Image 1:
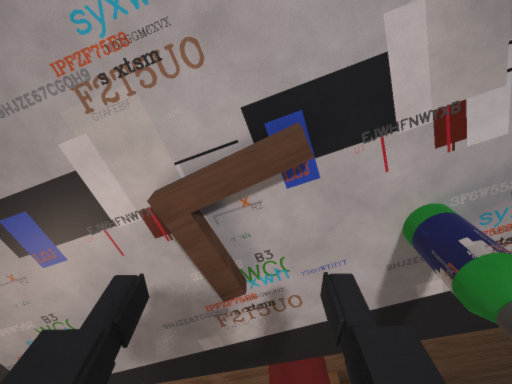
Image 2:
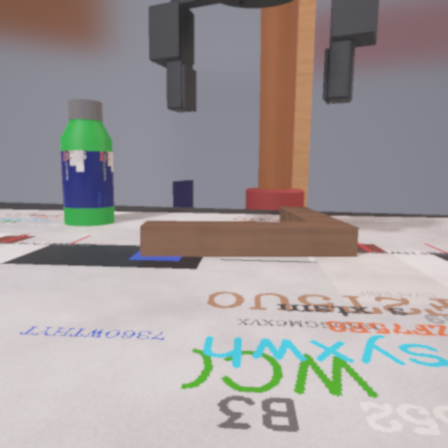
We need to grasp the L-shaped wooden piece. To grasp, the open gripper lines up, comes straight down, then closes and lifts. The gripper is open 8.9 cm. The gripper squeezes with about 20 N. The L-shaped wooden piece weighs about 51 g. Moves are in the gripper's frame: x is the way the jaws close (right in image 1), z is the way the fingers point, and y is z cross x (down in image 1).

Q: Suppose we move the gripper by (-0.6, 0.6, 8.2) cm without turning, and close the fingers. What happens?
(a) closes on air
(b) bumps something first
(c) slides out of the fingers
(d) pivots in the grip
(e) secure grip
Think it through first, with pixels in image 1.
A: Open fingertips: (177, 212) and (288, 211)
Their height above the table: 0.6 cm
Way in: a finger hits the L-shaped wooden piece at (173, 220).
Answer: b

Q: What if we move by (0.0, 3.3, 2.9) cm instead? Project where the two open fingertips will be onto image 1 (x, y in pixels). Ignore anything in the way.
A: (172, 288) and (306, 287)

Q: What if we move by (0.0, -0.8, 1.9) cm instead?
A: (156, 248) and (315, 247)

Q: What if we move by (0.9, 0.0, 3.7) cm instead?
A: (182, 240) and (321, 239)

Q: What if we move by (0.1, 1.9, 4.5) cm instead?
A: (176, 255) and (304, 254)

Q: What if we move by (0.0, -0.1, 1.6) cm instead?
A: (156, 262) and (315, 261)

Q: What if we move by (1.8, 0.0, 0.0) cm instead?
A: (182, 284) and (356, 283)

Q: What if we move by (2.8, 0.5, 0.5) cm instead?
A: (204, 284) and (369, 283)
